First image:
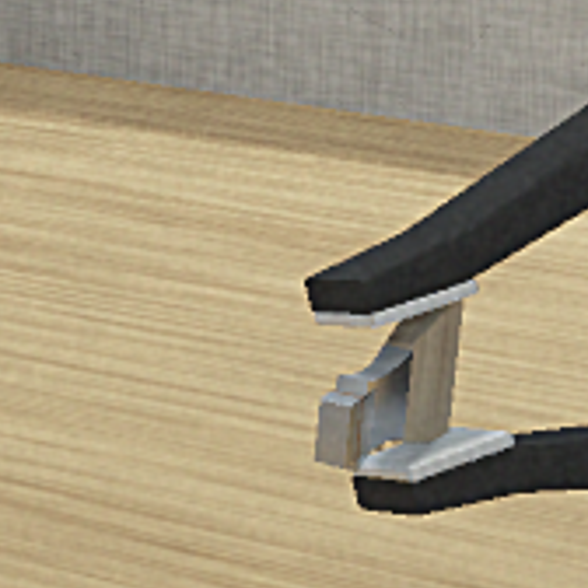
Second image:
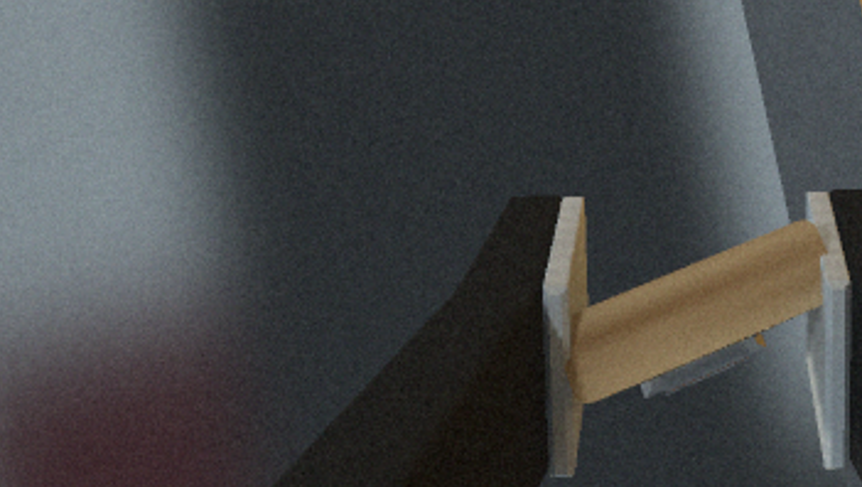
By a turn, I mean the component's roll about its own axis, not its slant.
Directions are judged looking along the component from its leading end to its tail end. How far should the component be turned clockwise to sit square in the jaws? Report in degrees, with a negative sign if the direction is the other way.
-21
